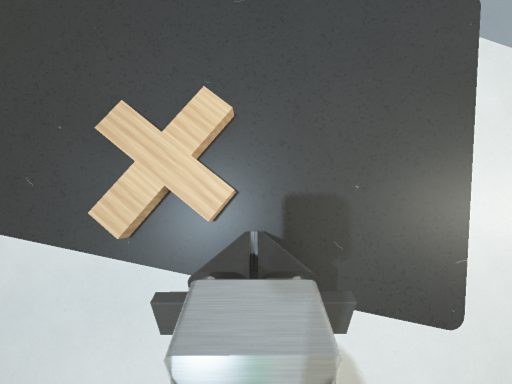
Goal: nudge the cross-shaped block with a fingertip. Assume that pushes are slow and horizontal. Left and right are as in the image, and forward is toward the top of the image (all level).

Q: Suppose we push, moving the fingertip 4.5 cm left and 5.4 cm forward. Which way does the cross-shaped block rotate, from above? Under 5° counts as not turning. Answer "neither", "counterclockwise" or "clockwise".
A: counterclockwise
